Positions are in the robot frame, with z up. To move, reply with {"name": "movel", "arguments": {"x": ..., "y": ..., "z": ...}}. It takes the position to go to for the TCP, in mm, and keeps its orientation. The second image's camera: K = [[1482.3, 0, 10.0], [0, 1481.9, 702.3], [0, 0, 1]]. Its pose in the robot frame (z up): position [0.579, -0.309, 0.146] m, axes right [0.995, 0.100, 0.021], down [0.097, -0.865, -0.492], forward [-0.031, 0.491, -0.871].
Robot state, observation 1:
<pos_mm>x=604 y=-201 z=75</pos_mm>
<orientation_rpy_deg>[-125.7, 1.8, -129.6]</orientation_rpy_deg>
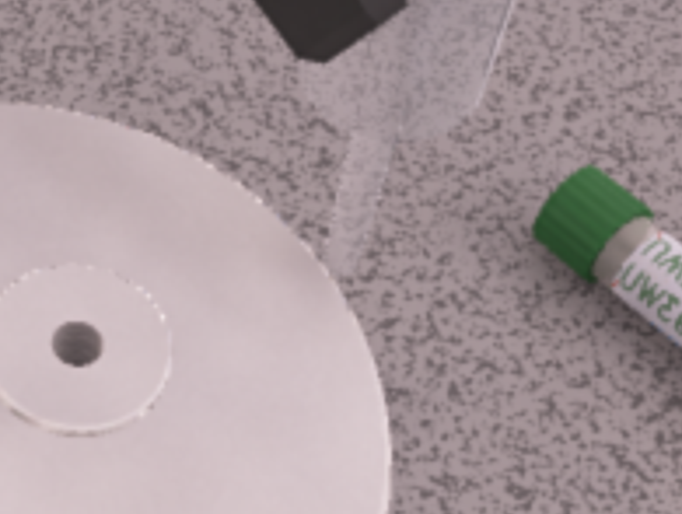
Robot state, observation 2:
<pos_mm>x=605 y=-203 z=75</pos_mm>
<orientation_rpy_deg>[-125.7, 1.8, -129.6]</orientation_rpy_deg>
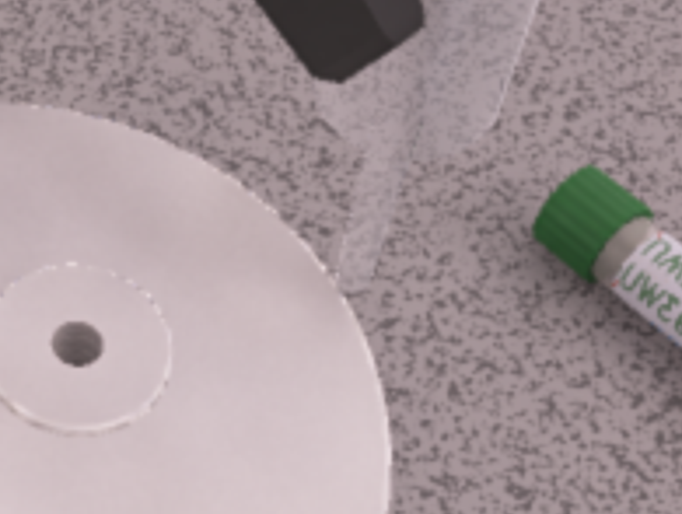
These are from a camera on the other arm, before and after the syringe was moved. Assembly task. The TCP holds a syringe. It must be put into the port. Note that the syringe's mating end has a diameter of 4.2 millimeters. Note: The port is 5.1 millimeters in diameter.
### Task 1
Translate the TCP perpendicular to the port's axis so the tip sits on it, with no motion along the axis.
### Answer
{"name": "movel", "arguments": {"x": 579, "y": -214, "z": 75}}
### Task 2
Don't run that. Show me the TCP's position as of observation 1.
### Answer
x=604 y=-201 z=75
